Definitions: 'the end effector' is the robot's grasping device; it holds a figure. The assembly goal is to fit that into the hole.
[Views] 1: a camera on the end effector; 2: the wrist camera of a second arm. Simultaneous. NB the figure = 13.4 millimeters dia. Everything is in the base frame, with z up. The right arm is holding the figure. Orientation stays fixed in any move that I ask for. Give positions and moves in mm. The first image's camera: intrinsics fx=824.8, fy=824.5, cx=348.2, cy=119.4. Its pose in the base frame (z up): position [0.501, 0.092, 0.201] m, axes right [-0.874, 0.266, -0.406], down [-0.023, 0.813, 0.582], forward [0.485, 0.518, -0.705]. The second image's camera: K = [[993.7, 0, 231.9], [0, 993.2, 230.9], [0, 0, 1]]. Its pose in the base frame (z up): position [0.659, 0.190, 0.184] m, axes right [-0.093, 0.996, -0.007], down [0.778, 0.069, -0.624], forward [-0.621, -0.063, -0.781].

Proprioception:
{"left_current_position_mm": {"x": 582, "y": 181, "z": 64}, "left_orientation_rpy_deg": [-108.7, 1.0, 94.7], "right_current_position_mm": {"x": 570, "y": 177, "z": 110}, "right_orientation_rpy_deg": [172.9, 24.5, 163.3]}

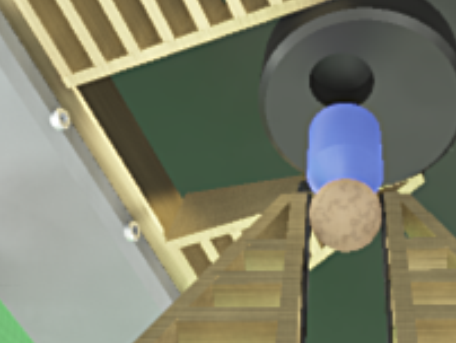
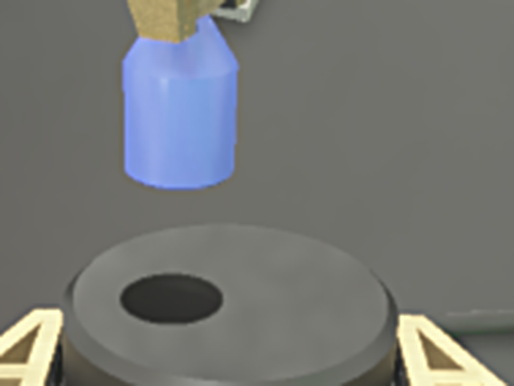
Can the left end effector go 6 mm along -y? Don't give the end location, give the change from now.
{"x": 0, "y": -6, "z": 0}
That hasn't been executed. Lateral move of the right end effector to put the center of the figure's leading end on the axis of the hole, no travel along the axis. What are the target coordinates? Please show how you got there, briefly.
Now at {"x": 570, "y": 177, "z": 110}
Move by {"x": 0, "y": -1, "z": 0}
x: 570 + 0 = 570
y: 177 - 1 = 176
z: 110 + 0 = 110
Final answer: {"x": 570, "y": 176, "z": 110}
